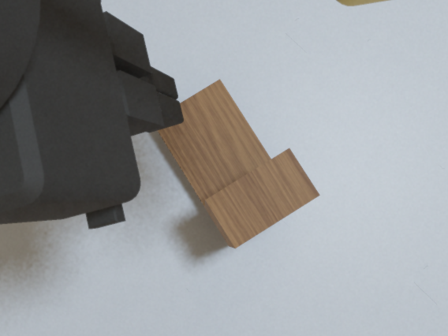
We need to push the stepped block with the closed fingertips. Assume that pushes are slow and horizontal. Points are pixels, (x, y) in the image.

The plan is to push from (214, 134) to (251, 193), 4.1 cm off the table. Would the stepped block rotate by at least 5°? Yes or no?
No

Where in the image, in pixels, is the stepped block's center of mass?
(241, 183)

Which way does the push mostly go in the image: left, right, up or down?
down
